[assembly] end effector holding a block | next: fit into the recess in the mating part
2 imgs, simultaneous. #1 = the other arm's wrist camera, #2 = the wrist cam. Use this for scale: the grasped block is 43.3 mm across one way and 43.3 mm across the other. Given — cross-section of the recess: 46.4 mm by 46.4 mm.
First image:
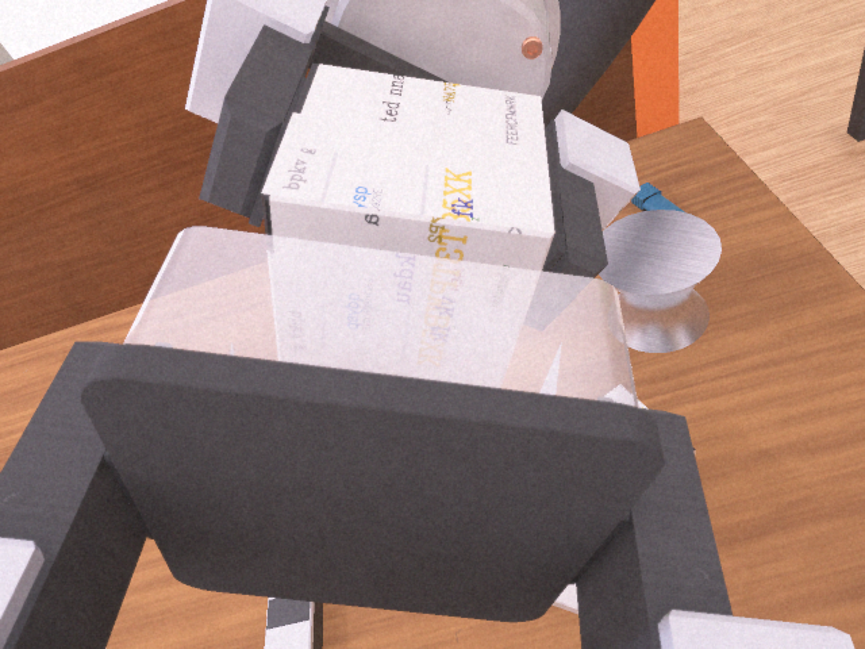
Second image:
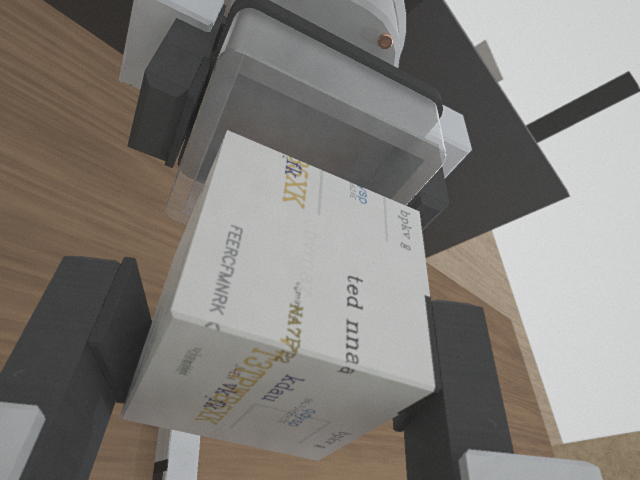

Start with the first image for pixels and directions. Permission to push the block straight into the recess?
Yes. It's lined up and straight, so guide it straight in.

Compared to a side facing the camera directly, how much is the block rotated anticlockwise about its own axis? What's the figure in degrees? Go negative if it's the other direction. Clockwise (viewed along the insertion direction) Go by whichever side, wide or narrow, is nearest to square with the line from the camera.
-1

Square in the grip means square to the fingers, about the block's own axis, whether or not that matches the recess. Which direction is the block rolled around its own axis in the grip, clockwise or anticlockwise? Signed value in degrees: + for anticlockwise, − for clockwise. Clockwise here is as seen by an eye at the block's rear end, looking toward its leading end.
-19
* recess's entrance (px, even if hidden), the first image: (387, 384)
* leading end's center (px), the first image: (397, 314)
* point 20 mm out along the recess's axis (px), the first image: (400, 292)
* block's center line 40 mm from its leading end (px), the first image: (416, 176)
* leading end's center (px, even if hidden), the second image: (287, 234)
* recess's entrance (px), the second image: (294, 188)
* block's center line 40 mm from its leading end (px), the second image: (264, 402)
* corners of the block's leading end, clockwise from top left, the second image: (229, 131), (415, 210), (326, 304), (176, 255)
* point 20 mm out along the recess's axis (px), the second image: (286, 248)
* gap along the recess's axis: 15 mm
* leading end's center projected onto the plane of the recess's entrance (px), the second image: (293, 190)
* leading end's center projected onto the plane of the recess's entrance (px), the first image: (387, 387)
